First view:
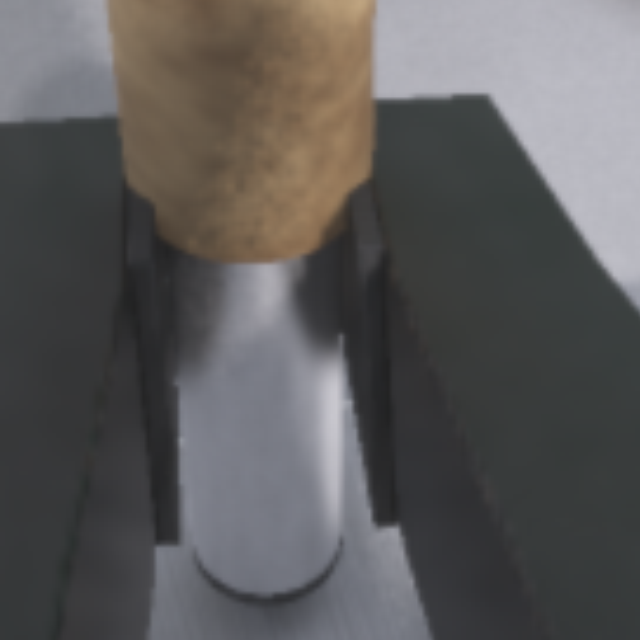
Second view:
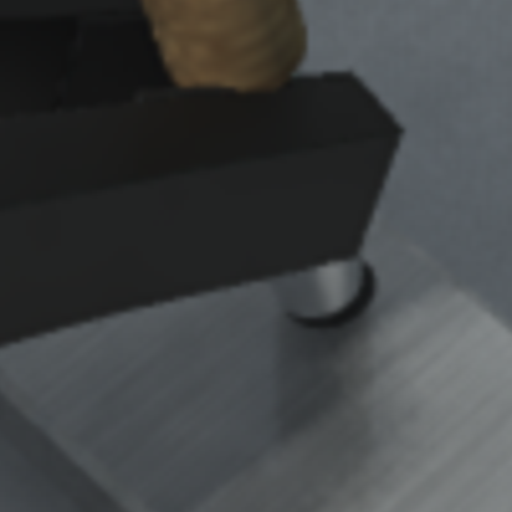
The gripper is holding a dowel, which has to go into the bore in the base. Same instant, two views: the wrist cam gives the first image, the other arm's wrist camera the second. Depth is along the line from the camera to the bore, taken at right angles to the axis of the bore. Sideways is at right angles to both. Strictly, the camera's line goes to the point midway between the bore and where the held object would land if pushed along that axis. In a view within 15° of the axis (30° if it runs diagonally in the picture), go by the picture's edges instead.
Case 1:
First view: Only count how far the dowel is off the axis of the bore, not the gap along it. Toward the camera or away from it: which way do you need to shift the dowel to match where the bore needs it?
Away
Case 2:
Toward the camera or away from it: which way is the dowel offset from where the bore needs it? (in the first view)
Toward
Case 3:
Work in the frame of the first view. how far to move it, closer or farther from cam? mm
farther, 0.8 mm
